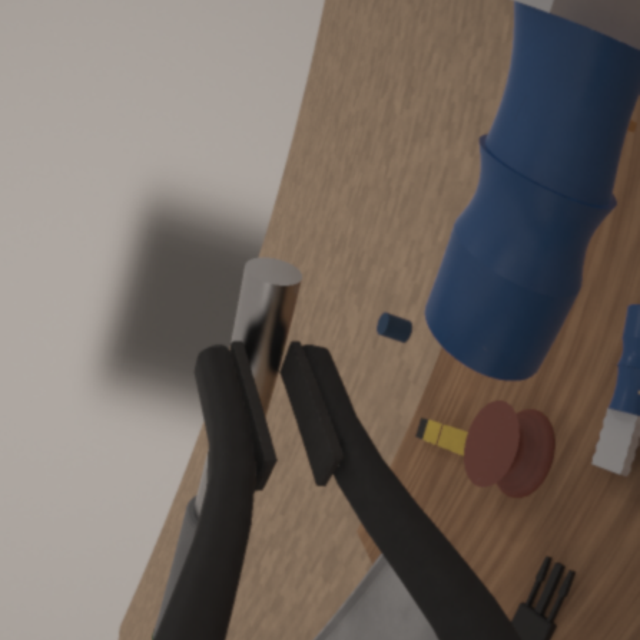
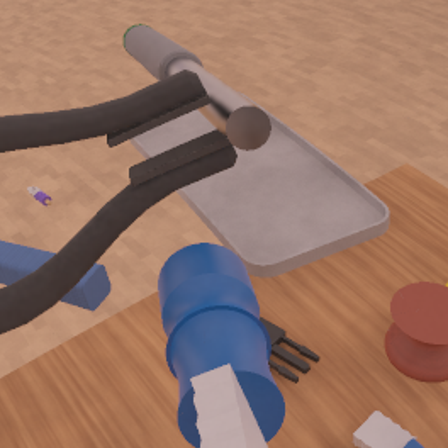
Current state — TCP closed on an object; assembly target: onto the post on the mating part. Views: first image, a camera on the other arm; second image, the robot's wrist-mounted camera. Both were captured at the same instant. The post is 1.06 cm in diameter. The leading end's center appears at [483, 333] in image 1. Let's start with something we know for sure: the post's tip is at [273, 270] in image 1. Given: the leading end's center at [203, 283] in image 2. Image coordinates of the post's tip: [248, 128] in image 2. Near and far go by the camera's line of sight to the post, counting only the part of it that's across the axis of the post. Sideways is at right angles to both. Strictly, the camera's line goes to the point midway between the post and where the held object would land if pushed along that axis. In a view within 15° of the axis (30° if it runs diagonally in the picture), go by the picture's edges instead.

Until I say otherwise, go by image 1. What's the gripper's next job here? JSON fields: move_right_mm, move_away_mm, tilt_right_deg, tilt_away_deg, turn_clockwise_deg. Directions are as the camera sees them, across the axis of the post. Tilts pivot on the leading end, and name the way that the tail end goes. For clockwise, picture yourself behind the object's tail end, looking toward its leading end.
{"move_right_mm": -38.4, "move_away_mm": 4.6, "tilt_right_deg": -1, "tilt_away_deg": 7, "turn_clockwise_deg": 0}
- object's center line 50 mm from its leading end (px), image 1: [586, 19]
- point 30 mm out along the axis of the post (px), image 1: [300, 105]
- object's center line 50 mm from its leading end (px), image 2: [232, 418]
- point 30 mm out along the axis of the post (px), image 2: [297, 172]
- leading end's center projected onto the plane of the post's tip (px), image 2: [199, 275]
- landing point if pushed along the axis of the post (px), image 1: [475, 354]
